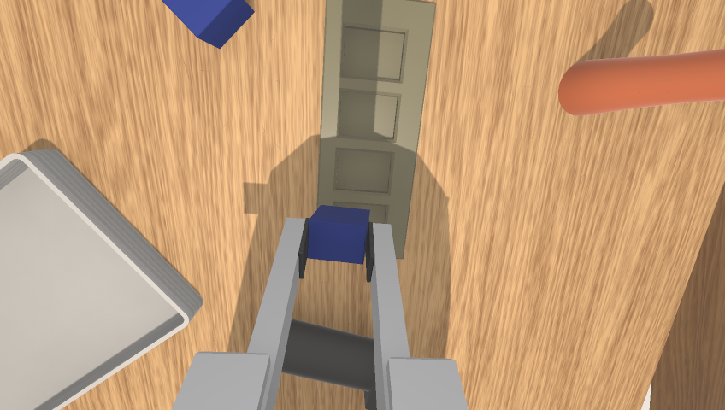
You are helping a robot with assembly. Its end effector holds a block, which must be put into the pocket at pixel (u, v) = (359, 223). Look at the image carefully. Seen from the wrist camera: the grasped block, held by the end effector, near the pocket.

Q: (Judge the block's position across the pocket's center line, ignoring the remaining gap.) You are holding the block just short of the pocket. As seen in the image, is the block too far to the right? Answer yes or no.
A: No
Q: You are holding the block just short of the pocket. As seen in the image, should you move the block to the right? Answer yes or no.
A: Yes
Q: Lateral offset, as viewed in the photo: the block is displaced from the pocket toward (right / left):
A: Left
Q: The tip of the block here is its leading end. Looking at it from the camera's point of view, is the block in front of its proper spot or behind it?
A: front
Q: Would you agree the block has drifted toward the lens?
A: Yes
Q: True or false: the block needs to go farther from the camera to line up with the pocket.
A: True
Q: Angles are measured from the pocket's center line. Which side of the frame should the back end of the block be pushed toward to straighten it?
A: Right
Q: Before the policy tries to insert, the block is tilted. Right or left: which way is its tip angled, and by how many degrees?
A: Right, 7 degrees
